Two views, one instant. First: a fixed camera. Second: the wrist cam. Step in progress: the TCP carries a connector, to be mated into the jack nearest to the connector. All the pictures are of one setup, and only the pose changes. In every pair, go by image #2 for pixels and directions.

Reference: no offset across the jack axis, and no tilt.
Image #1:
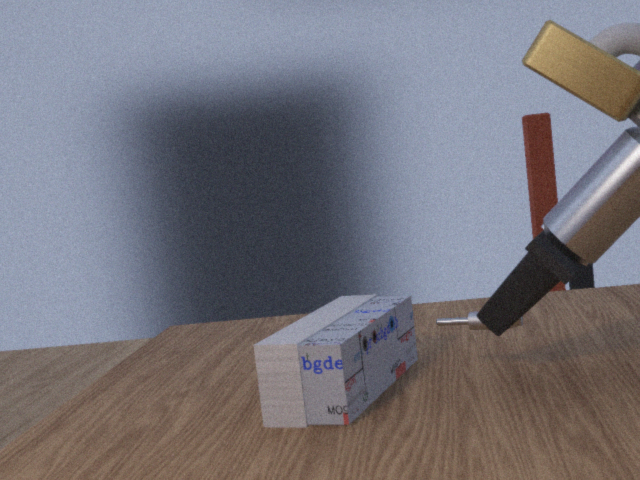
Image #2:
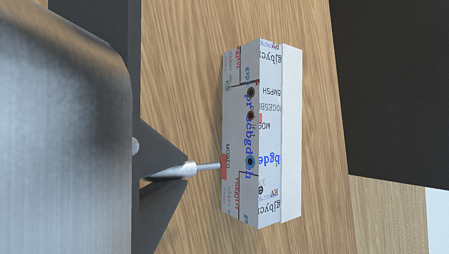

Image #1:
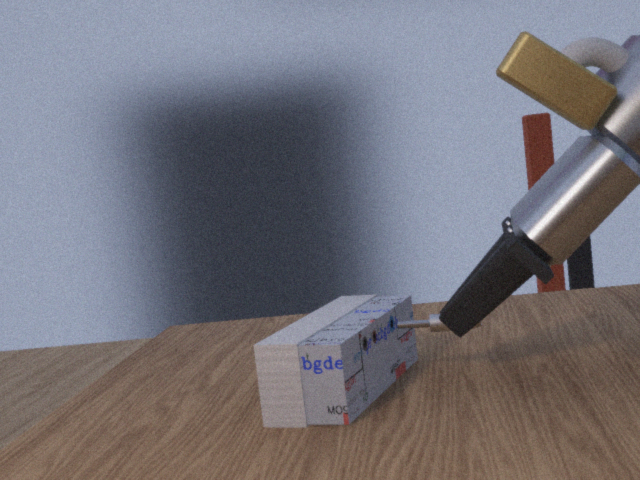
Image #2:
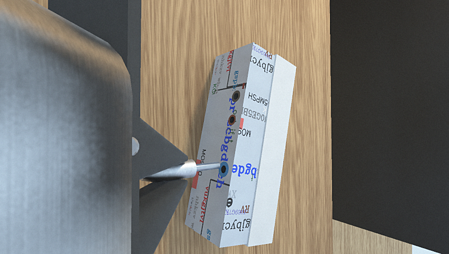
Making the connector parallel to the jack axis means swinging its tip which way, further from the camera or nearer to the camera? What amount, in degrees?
2 degrees further

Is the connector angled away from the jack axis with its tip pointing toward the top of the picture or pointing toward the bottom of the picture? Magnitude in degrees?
12 degrees up

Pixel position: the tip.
(219, 165)

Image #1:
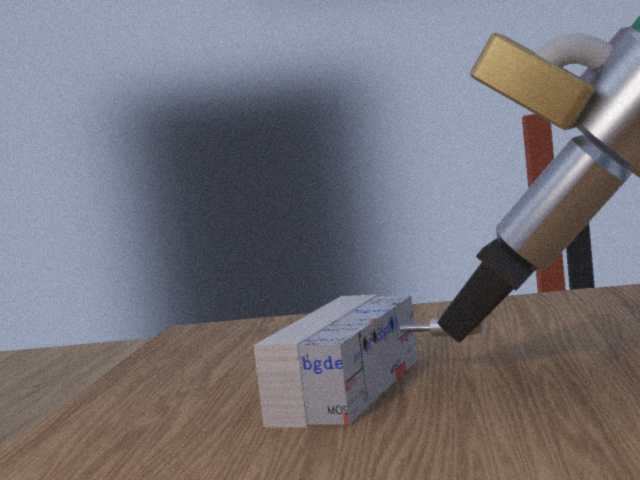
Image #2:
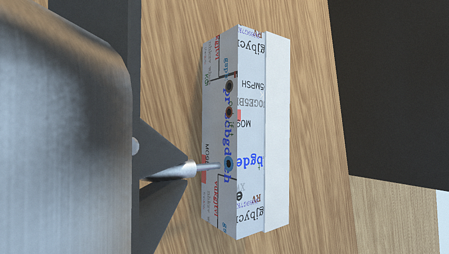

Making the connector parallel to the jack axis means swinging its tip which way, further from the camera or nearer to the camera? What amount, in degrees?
0 degrees

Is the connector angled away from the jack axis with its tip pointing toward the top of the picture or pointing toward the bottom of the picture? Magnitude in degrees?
0 degrees

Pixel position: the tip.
(219, 165)

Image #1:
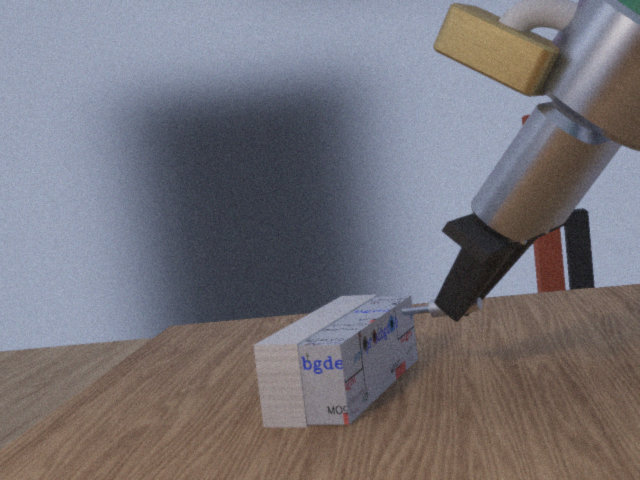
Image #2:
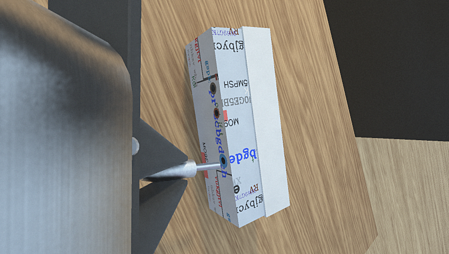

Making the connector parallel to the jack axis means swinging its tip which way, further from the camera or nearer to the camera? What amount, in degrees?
8 degrees nearer

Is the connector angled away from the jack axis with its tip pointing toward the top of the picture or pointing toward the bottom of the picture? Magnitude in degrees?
8 degrees down

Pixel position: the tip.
(219, 165)
